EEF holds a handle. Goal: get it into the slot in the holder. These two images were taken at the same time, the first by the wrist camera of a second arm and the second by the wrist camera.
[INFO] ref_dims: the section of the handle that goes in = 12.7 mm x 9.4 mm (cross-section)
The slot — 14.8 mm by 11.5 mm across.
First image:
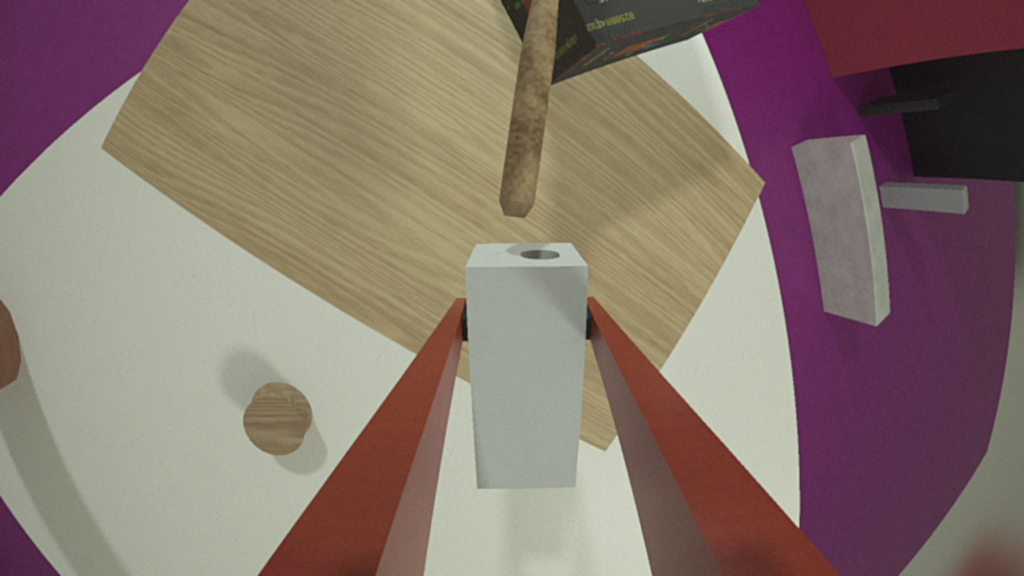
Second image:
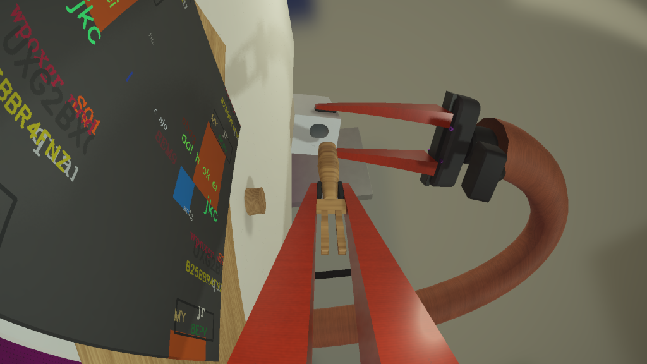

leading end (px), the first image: (514, 216)
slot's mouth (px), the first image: (540, 254)
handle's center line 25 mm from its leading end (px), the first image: (526, 129)
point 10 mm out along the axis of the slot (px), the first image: (540, 220)
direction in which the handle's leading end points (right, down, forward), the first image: [-0.14, 0.98, 0.13]
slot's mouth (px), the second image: (319, 131)
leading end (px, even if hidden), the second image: (327, 146)
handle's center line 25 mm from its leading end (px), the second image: (327, 155)
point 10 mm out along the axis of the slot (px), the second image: (320, 135)
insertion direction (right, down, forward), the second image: [-0.12, -0.51, 0.85]
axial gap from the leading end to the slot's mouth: 12 mm
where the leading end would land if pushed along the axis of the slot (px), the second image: (325, 140)
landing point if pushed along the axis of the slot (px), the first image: (514, 258)
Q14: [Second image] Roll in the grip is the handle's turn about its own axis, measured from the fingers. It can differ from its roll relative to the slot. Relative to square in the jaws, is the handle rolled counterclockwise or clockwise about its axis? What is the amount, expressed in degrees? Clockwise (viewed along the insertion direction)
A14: 0°
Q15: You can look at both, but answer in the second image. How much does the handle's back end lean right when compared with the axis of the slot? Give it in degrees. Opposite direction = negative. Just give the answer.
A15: -4
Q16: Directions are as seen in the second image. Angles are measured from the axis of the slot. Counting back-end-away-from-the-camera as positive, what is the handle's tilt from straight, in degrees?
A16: -11 degrees
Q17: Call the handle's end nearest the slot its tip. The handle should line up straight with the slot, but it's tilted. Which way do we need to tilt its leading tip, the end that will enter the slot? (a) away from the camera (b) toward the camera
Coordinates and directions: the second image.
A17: b
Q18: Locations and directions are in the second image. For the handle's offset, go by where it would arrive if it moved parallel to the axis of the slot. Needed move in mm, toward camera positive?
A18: 9 mm
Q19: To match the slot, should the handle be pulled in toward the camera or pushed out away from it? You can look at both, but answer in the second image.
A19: Pulled in
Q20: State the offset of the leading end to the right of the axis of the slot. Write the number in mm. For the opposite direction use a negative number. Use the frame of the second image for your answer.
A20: 2
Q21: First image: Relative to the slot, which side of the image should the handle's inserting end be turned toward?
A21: Right
